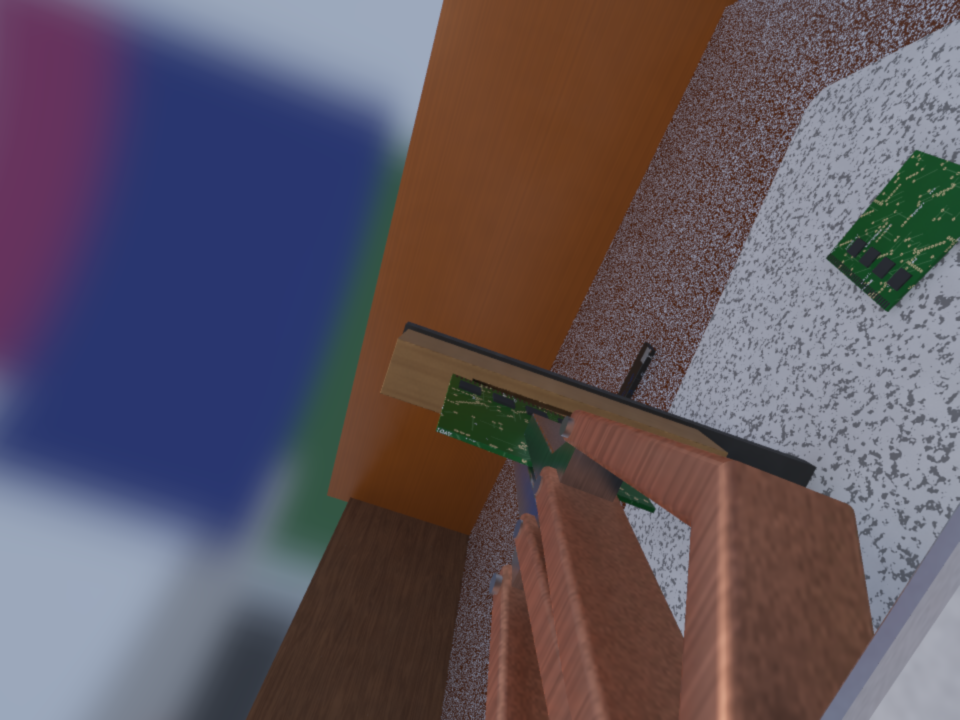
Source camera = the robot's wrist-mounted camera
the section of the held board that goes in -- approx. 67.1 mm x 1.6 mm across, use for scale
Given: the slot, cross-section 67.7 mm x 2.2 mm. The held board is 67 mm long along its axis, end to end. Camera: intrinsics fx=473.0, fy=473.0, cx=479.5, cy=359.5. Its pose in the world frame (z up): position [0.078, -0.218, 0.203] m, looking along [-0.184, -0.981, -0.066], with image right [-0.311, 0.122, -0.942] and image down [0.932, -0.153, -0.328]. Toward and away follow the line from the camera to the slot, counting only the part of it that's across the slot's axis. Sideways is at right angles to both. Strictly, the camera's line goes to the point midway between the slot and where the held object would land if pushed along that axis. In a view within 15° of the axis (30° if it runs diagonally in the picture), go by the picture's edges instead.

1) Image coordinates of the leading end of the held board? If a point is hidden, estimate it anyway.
[526, 403]

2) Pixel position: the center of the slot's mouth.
[544, 405]

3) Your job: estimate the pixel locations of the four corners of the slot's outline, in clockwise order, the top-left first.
[474, 379], [613, 427], [611, 431], [473, 383]

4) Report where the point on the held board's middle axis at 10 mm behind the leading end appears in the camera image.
[528, 410]

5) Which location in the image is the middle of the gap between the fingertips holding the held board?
[540, 443]

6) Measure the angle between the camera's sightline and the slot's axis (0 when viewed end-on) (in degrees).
19

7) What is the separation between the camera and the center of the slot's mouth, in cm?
21.3 cm

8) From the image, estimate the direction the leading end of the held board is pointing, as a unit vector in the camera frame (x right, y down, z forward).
[0.01, -0.20, 0.98]

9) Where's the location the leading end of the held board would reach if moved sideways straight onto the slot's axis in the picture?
[547, 413]

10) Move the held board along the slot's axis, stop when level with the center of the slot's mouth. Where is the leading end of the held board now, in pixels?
[524, 396]

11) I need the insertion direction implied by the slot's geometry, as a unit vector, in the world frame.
[-0.36, -0.93, 0.00]

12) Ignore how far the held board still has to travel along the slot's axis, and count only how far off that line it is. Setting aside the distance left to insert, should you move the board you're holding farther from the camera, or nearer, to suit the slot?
Farther

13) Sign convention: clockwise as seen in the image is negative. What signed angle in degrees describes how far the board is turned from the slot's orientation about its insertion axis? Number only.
-2

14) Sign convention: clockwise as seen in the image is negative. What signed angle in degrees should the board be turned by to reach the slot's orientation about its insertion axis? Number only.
2

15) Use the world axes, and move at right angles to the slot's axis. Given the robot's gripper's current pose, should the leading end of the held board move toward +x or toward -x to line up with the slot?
+x

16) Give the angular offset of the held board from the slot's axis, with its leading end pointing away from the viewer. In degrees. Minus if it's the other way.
0

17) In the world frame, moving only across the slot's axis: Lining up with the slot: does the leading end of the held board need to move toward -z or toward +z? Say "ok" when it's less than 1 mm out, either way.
-z

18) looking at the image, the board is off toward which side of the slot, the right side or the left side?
the left side

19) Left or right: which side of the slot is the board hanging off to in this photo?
left

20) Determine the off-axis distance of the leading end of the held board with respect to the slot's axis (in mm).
9.9
